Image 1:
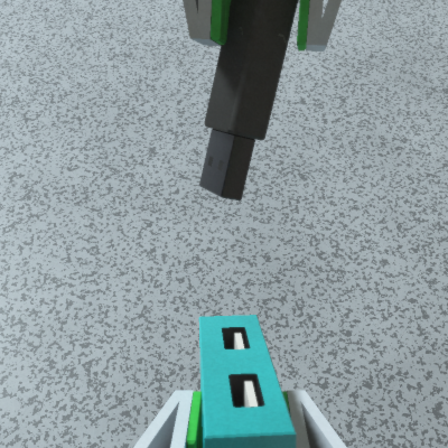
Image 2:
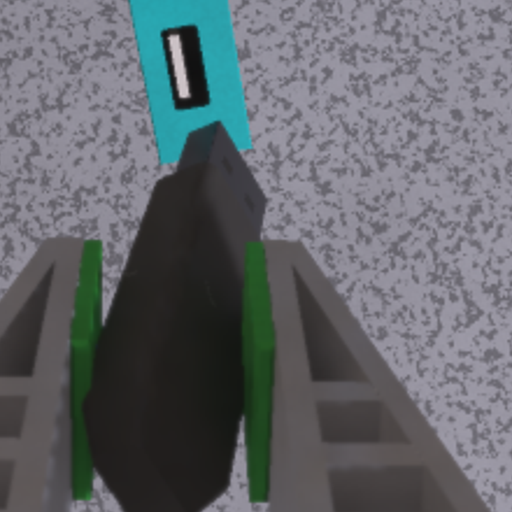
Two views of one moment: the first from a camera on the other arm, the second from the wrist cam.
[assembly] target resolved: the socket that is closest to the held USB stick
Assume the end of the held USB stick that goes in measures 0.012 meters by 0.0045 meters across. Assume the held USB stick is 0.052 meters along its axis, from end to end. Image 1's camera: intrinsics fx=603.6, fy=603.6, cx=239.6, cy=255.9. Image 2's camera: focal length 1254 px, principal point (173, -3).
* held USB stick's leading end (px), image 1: (219, 193)
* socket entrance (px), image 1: (235, 337)
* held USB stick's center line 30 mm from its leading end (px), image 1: (254, 38)
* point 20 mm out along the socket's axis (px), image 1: (234, 245)
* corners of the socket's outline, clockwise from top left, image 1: (221, 327), (244, 326), (250, 348), (224, 349)
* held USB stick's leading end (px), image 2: (228, 166)
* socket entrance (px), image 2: (185, 68)
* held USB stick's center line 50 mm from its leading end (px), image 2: (145, 473)
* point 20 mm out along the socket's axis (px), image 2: (196, 130)
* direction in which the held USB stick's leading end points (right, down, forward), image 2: [0.18, -0.38, 0.91]
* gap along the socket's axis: 31 mm
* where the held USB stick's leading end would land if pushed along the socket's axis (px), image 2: (206, 65)
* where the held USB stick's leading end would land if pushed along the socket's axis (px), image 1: (221, 337)
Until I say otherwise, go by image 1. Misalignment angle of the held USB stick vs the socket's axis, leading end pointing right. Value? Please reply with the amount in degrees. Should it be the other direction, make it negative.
-13.6
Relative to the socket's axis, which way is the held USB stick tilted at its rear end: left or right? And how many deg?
right, 13.6°
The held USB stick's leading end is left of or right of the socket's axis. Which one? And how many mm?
left, 3 mm
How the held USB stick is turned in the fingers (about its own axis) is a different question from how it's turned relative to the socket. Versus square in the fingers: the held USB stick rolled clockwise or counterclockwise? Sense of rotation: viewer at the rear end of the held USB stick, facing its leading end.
counterclockwise
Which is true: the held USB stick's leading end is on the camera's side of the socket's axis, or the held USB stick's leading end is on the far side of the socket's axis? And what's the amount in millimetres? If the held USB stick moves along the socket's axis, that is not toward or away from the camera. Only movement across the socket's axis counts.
0 mm
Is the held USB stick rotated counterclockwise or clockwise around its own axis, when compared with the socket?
counterclockwise
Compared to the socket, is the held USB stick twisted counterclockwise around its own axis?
yes
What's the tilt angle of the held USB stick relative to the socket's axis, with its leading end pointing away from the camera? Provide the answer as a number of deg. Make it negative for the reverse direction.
-1.2
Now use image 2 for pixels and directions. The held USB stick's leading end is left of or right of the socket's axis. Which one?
right
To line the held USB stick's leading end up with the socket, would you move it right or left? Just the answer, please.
left
